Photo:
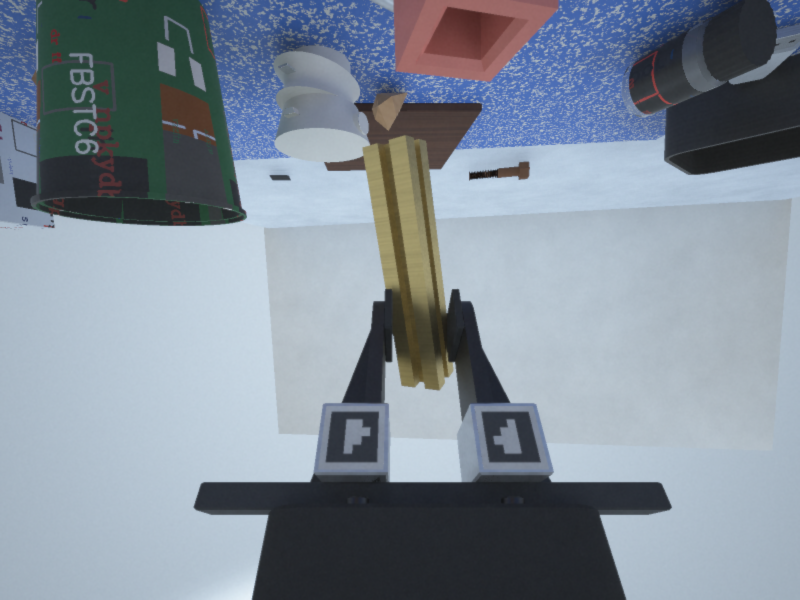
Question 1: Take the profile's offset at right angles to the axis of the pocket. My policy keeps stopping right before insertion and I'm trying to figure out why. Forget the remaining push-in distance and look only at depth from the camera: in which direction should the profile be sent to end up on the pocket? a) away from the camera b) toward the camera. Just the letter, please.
b

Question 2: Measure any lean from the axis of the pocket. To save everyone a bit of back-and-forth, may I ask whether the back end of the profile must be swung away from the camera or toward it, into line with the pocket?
Toward

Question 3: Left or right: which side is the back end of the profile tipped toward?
Right

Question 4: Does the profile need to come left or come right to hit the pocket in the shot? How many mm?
Right, 19.6 mm

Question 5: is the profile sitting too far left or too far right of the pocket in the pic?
too far left
